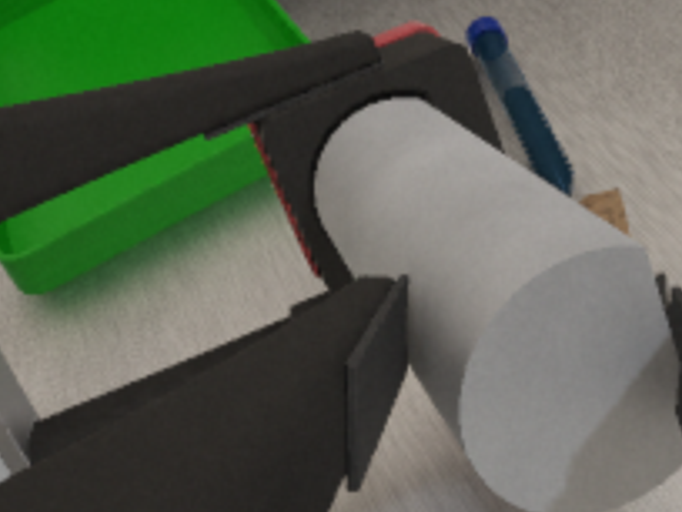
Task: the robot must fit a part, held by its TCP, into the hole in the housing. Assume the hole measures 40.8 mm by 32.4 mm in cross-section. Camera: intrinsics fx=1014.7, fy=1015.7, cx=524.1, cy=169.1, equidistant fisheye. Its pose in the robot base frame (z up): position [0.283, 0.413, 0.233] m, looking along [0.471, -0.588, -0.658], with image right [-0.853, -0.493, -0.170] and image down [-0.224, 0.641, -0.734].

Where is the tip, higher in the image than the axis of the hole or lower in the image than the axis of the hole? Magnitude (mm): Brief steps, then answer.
Tip at [401, 184], hole at [401, 181]
Gap along the axis ≈ 2.8 mm
Pushed straight in, it lands at [398, 181]
Its miss has a component of 0.4 px toward the top of the picture
Scale that way ≈ 4.29 px/mm
Offset = 0.4 / 4.29 = 0.1 mm
Answer: higher, 0.1 mm

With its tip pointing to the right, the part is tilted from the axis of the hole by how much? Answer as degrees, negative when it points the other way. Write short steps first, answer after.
Tip at [401, 184]
50 mm back along its center line: [469, 255]
If it were straight, that would be at [468, 252]
The difference has a component of 1.1 px to the right
At about 5.38 px/mm, that's 1.1 / 5.38 = 0.2 mm
Its back end leans asin(0.2 / 50) = 0° that way
Answer: 0

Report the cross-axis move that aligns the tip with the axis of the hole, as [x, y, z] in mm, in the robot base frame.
[-0.6, -0.6, -0.4]

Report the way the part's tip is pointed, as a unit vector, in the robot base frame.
[0.78, -0.51, -0.36]

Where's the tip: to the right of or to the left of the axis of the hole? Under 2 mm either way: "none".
none

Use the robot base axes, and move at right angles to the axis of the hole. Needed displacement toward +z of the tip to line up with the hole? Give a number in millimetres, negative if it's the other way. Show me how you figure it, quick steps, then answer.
Move to the right ≈ 0.9 mm, along [-0.62, -0.72, -0.32]
Move toward the bottom of the picture ≈ 0.1 mm, along [-0.10, 0.48, -0.87]
z: 0.9 × -0.32 + 0.1 × -0.87 = -0.4 mm
Answer: -0.4

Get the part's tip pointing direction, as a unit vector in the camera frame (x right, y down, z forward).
[-0.36, -0.24, 0.90]

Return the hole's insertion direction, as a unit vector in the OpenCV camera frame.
[-0.35, -0.23, 0.91]

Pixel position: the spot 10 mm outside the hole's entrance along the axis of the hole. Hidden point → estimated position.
[412, 192]

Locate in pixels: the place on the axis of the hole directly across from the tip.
[404, 184]
